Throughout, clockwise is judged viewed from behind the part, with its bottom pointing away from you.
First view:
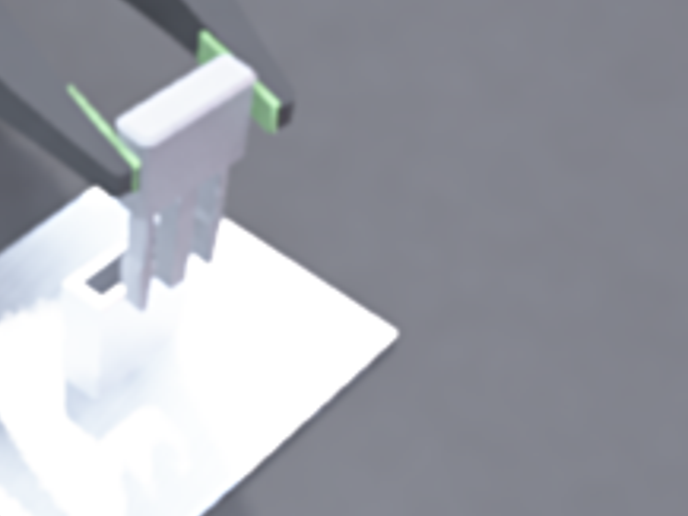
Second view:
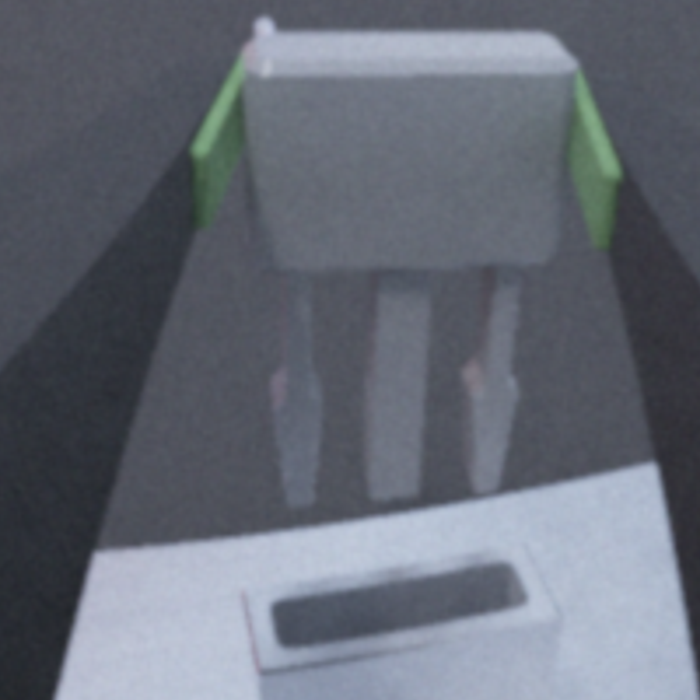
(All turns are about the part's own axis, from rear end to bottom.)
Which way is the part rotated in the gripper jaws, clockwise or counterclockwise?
Counterclockwise
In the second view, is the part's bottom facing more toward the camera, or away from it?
Away
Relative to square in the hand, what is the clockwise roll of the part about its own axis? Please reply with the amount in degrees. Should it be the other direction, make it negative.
-10.5
